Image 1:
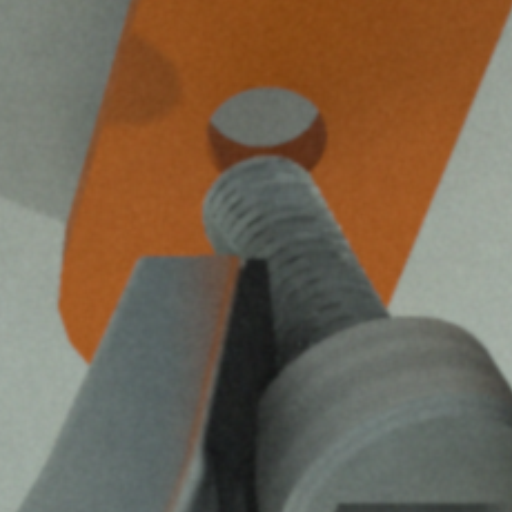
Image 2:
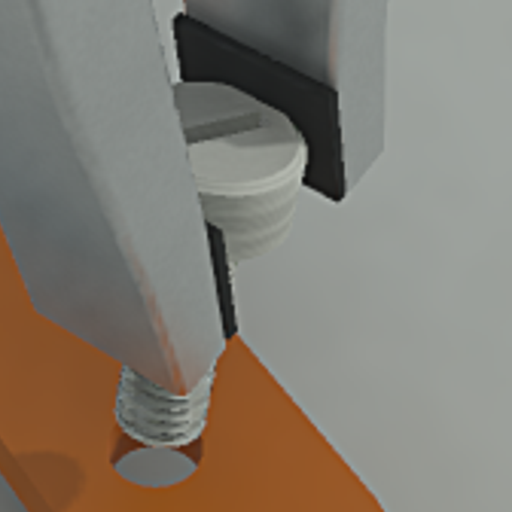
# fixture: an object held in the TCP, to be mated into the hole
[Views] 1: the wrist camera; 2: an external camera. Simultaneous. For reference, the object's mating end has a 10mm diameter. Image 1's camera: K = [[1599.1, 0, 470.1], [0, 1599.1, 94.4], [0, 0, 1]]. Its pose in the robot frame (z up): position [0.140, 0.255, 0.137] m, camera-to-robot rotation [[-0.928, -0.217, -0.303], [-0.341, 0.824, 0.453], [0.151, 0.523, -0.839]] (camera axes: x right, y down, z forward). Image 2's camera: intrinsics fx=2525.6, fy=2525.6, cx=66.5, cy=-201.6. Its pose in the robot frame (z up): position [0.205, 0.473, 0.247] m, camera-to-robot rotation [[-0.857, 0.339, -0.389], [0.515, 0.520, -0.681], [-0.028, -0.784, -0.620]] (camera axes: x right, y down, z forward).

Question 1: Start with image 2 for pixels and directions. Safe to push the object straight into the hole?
Not yet. Swing the object's rear end 9 degrees to the left and 11 degrees nearer to the camera, pivoting on its tip. Move the object 2 mm further from the camera. Then push it straight in.

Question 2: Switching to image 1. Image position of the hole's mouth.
(266, 139)

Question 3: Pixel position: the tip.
(257, 203)

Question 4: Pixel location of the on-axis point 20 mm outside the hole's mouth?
(278, 282)

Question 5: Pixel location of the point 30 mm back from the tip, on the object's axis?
(381, 441)

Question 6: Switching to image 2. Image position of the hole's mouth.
(154, 446)

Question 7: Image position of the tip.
(158, 417)

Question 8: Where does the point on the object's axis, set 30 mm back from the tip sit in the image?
(202, 190)

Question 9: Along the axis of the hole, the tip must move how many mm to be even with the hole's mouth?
7 mm

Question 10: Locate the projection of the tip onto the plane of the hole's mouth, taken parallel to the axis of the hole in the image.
(159, 460)

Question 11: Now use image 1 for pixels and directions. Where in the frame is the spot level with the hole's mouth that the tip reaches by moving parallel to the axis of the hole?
(254, 154)
